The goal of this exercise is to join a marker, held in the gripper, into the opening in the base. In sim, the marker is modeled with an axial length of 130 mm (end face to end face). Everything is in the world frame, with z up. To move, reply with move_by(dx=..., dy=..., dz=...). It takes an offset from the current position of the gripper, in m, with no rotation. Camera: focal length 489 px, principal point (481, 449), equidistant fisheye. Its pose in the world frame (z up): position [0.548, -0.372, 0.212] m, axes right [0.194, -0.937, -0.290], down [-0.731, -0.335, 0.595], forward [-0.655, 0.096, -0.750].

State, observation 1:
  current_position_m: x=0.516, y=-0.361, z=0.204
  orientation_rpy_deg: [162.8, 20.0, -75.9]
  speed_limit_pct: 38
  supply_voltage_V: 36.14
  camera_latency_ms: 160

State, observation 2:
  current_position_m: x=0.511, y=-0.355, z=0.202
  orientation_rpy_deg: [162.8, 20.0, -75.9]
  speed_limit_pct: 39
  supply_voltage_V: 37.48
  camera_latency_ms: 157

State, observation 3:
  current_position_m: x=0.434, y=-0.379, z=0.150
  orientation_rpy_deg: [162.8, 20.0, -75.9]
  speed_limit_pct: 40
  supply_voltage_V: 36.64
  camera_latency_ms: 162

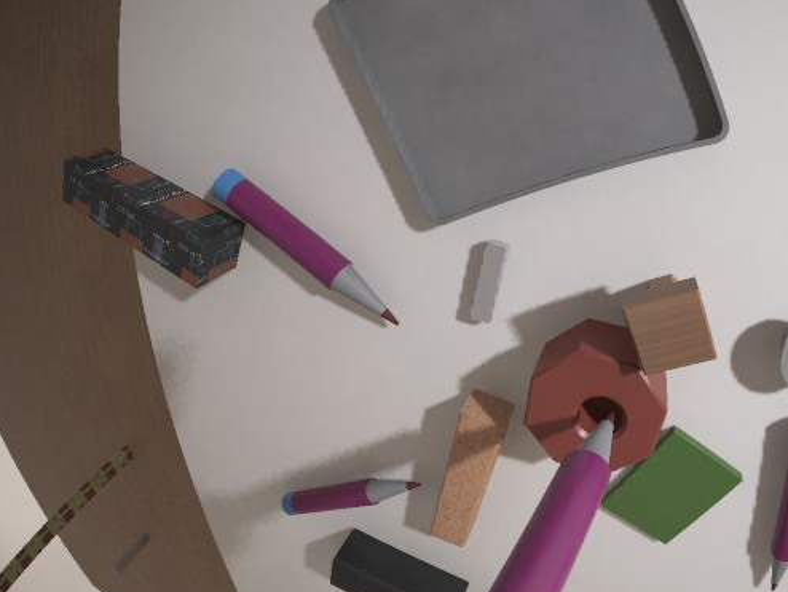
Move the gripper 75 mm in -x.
move_by(dx=-0.075, dy=0.000, dz=0.000)
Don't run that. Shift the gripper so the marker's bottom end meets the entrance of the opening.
move_by(dx=-0.008, dy=0.003, dz=-0.003)
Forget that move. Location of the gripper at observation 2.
x=0.511, y=-0.355, z=0.202
